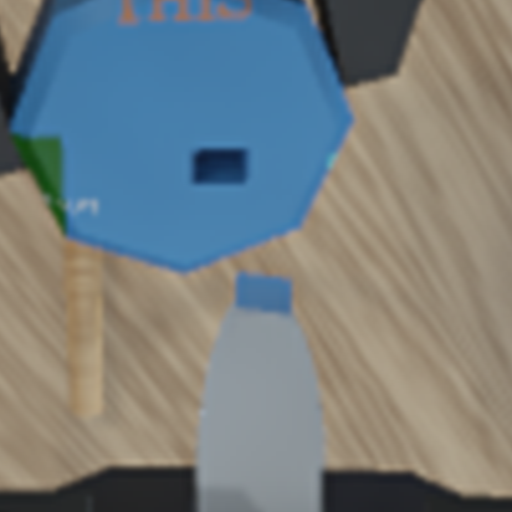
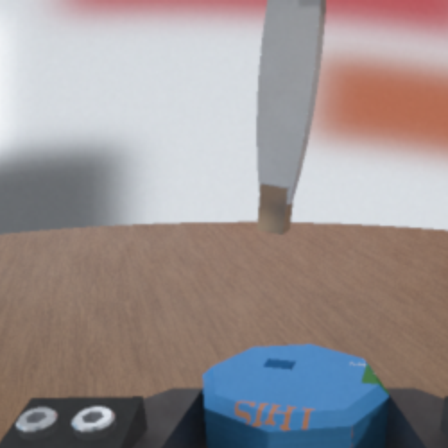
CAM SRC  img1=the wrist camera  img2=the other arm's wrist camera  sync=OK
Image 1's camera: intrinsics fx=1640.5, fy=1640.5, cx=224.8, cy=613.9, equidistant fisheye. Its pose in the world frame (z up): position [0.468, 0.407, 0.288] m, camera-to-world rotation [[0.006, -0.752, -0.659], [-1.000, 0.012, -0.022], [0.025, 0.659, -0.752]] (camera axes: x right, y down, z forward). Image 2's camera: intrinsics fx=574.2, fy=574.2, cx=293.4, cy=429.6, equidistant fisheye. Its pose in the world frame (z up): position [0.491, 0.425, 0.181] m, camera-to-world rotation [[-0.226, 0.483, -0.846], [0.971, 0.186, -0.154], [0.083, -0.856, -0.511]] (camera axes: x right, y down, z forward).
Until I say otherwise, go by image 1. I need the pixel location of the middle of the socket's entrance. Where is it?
x=220, y=166
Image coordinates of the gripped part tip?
x=261, y=291
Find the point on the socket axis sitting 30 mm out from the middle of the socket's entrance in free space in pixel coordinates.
x=253, y=316
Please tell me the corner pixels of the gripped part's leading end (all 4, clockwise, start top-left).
x=237, y=270, x=291, y=278, x=285, y=312, x=231, y=304
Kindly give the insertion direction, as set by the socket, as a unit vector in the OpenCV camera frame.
[-0.10, -0.66, 0.75]
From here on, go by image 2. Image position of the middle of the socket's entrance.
x=279, y=364
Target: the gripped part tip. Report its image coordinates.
x=273, y=229
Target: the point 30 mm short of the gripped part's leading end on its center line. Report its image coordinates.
x=290, y=56
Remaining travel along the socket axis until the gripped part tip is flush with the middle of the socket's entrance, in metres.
0.0251 m
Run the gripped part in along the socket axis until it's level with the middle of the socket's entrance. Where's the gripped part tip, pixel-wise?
x=273, y=362
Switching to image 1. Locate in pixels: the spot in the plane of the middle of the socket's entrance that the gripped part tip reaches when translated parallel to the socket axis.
x=232, y=169
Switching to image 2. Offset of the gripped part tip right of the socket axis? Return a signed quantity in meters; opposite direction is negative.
-0.0012
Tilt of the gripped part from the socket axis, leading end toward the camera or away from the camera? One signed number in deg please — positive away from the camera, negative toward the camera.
8.9
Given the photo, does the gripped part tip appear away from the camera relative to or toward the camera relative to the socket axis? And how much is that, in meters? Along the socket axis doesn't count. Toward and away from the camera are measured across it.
away, 0.0007 m
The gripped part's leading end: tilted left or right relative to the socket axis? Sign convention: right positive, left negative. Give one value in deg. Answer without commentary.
-4.8
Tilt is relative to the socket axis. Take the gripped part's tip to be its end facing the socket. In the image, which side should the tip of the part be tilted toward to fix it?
Right
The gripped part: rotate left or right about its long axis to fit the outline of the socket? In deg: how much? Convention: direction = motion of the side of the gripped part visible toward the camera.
Can't tell exactly from this view: somewhere between 1.0° right and 29.0° right. A closer look or another angle would help.
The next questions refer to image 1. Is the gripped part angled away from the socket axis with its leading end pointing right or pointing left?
right
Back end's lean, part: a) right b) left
b
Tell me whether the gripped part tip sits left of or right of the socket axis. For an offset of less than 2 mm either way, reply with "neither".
neither
